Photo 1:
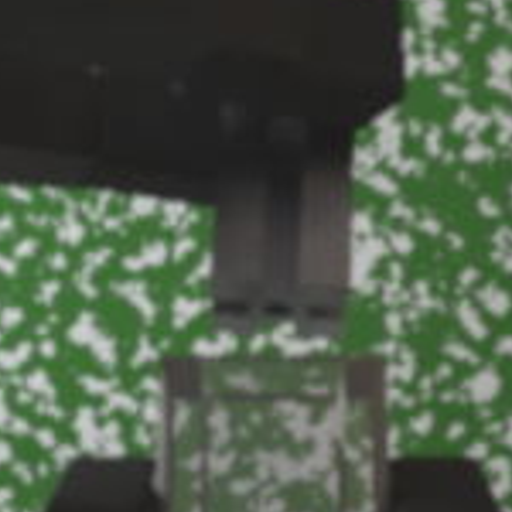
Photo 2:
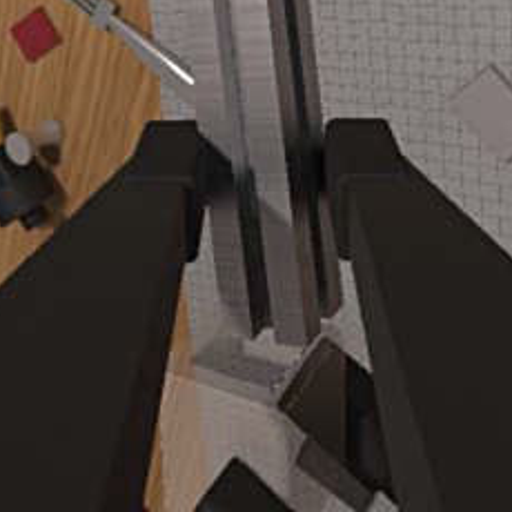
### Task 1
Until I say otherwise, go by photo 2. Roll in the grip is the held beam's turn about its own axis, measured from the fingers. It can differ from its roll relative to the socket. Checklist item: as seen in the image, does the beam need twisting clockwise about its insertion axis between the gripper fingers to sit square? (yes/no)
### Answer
No
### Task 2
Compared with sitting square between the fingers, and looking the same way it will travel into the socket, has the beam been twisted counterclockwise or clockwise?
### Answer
clockwise
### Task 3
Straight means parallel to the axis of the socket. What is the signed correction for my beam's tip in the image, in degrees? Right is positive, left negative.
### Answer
-5°
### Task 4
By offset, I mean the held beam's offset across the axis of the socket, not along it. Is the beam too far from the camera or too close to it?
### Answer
Too close to the camera, by 2.4 mm.
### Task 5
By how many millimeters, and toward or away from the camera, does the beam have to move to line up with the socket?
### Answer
2.4 mm away from the camera.
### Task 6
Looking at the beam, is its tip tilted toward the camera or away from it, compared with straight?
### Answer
toward
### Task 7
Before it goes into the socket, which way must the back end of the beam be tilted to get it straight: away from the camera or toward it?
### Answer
The back end must be tilted 6° toward the camera.
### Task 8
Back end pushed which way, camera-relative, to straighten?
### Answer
Toward the camera.
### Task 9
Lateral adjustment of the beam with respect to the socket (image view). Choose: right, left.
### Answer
Left
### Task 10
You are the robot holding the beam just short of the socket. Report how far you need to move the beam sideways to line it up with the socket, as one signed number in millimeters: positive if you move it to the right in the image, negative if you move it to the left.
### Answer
-5.5 mm
